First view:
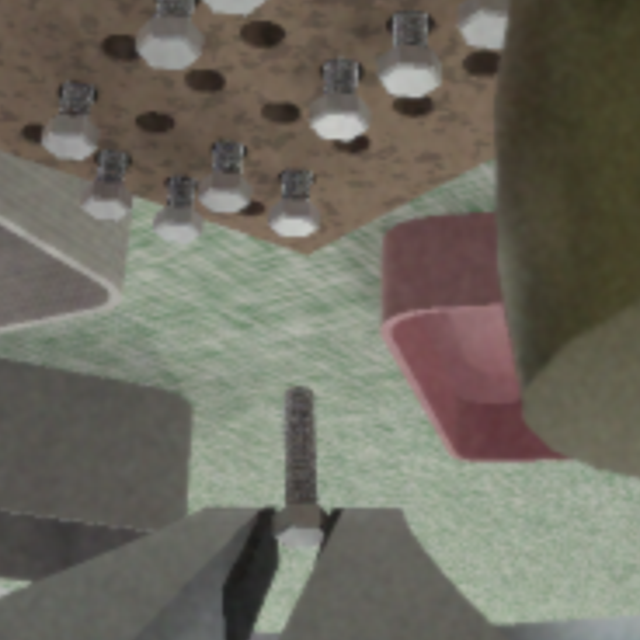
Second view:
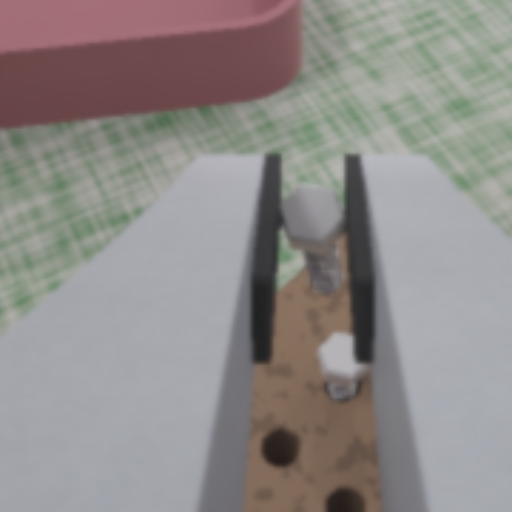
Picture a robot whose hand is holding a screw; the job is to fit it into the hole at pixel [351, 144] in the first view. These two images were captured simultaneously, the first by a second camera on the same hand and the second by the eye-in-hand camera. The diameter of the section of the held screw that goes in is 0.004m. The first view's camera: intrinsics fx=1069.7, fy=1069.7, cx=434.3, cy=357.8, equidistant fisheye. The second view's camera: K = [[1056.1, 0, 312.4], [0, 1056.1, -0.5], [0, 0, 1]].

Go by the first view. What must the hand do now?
Swing the screw's back end 3.2° left and 15.3° farther from the camera, pivoting on its tip. Shift the screw 5.4 mm right and 4.2 mm closer to the camera. Then guide it straight in.
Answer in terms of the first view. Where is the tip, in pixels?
(299, 394)
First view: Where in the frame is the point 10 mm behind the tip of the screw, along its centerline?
(300, 464)
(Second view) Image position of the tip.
(325, 279)
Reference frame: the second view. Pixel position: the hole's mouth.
(280, 447)
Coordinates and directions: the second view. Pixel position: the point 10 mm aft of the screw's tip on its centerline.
(319, 247)
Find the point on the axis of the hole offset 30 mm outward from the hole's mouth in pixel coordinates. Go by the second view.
(275, 325)
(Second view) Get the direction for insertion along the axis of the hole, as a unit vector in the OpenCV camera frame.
[0.00, 0.75, 0.66]
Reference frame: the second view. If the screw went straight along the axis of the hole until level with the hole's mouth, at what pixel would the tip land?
(323, 422)
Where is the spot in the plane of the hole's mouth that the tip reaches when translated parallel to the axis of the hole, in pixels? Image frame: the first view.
(311, 157)
